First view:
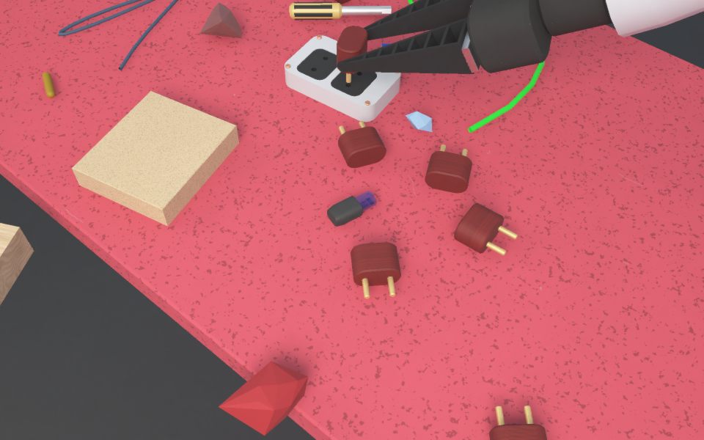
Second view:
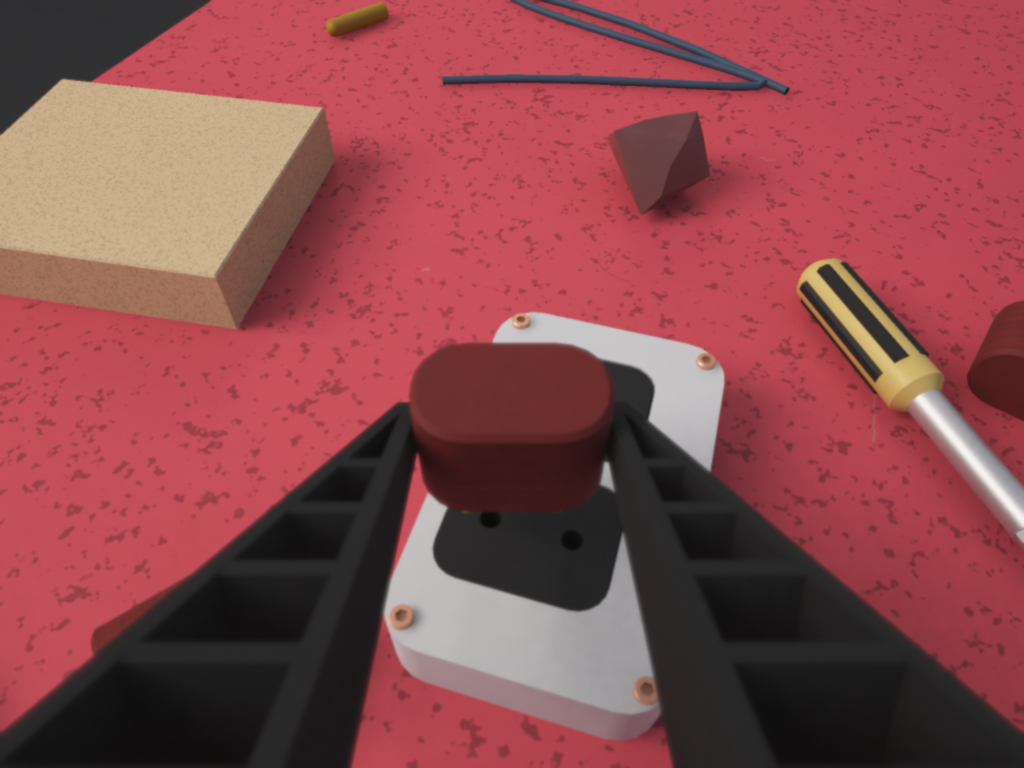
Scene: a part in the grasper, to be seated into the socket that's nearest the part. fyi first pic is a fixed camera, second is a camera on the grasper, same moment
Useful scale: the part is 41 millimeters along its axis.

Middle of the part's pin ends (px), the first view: (351, 74)
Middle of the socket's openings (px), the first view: (354, 79)
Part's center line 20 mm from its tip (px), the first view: (351, 57)
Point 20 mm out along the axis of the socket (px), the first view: (354, 62)
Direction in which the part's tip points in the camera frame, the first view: [-0.01, 0.60, 0.80]
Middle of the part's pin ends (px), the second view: (512, 505)
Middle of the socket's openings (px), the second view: (530, 529)
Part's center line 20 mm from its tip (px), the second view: (512, 453)
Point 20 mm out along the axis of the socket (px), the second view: (532, 482)
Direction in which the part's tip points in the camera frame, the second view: [0.00, 0.63, 0.78]
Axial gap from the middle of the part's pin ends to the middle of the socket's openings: 0.87 cm
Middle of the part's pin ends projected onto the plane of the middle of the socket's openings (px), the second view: (512, 524)
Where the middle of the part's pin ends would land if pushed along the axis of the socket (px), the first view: (351, 82)
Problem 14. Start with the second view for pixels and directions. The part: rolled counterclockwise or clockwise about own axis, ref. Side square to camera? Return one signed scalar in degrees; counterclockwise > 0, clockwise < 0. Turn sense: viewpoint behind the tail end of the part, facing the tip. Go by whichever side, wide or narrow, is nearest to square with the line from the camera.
0
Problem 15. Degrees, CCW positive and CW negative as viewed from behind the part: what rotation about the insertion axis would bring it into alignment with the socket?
-17°
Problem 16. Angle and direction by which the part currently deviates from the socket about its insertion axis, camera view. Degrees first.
17° counterclockwise
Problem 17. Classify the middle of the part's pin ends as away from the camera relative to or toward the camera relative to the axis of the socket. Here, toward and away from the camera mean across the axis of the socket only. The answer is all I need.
Away
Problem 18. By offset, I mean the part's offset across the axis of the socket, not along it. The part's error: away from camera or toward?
Away from the camera.
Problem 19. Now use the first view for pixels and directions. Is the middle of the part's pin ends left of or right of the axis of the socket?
Left
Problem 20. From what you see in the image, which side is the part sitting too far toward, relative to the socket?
The left
